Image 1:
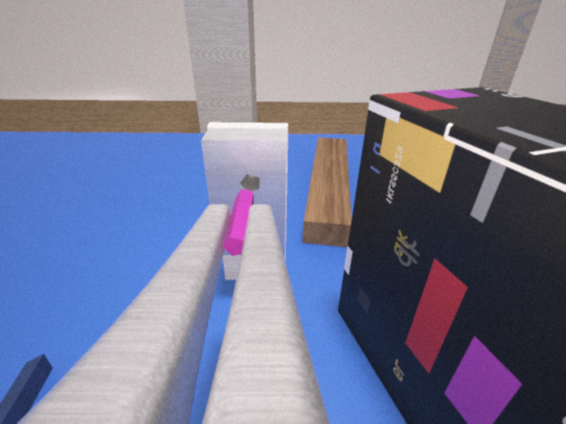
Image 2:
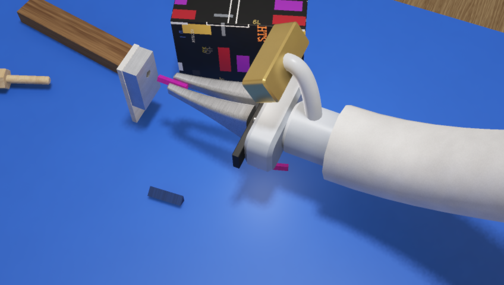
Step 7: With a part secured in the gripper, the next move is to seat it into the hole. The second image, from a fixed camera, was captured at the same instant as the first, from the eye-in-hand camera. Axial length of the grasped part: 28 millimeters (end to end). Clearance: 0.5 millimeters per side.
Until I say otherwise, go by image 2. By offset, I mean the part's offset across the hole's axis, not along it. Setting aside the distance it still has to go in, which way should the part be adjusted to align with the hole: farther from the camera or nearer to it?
Farther
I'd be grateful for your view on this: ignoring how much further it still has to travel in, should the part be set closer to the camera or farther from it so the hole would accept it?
farther
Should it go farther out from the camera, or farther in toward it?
Farther out from the camera, 0.7 mm.
